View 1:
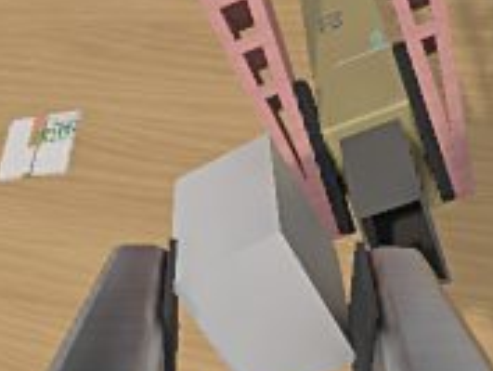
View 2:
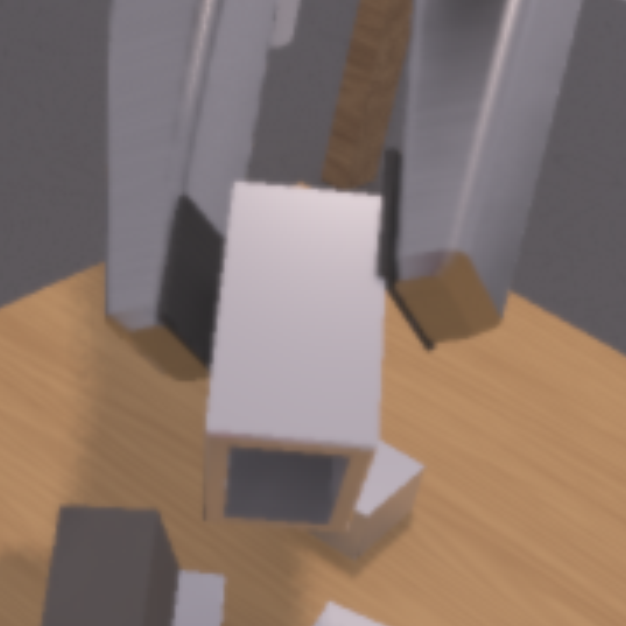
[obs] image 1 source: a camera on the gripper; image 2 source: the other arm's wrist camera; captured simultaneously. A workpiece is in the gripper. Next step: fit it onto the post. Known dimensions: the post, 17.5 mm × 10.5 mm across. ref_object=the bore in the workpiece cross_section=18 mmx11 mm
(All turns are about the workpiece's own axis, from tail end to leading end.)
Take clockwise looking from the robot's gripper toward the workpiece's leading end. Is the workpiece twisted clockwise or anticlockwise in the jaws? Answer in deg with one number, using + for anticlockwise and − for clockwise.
30

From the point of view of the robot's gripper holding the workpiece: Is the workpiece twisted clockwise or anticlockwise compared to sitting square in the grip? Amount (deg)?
30° anticlockwise

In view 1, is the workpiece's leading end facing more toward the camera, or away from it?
Away
